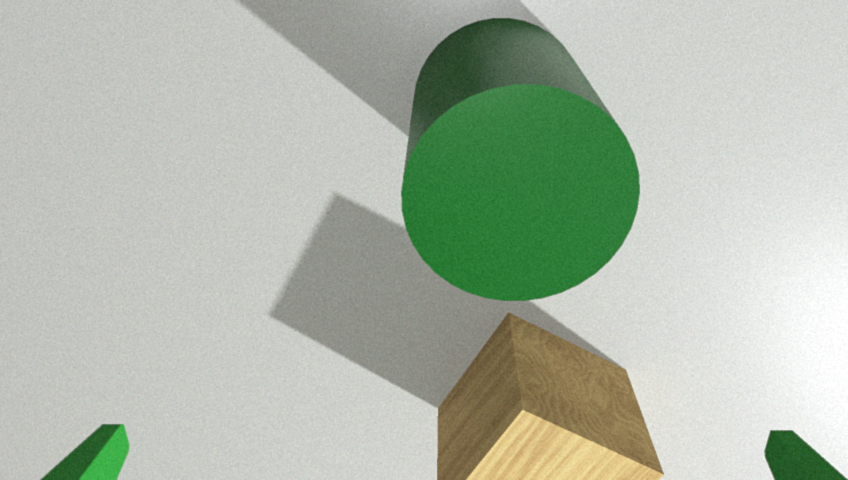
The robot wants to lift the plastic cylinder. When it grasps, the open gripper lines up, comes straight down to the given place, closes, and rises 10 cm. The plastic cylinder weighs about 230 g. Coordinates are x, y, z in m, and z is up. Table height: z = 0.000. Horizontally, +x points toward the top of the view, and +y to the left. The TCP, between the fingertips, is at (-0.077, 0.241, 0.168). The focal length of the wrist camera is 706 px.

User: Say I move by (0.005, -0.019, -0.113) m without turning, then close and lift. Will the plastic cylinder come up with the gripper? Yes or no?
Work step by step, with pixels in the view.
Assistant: Open fingertips: (336, 153) and (680, 153)
Their height above the table: 0.055 m
Way in: clear.
The fingers overlap it by 0.030 m from their tips.
Width at the pads: 0.061 m
Once gripped, the pads press on it head-on.
Weight: about 230 g
Center of mass: (506, 144), 0.003 m horizontally from the middle of where it's gripped
The pads can hold that.
Answer: Yes
